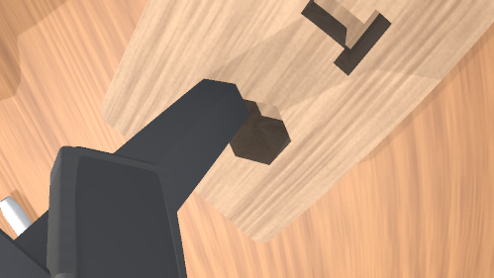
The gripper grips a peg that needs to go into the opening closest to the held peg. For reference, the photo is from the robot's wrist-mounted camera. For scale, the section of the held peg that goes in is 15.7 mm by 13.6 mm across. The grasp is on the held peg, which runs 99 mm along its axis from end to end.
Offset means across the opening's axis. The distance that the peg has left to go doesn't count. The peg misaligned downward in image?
No
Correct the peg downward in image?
Yes
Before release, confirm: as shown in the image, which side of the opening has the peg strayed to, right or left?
Left
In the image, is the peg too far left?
Yes
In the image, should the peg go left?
No
